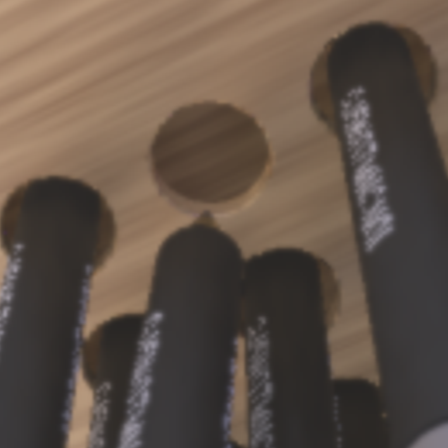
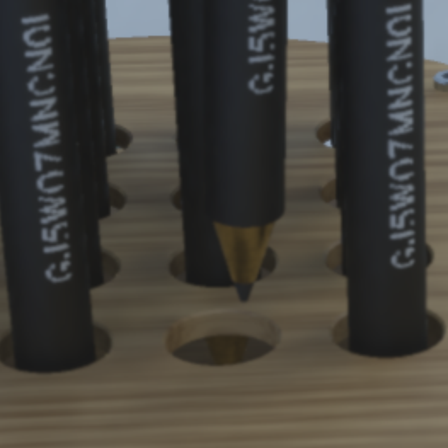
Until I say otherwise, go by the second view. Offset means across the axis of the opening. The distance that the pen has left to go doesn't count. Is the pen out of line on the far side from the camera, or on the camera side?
On the far side from the camera, 5 mm.

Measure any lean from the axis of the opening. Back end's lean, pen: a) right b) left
a

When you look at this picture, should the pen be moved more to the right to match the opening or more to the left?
left

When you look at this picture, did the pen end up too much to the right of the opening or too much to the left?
right

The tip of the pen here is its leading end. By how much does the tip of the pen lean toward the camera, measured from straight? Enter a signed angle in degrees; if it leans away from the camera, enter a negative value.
-2°

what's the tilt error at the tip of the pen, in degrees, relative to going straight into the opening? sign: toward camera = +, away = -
-2°
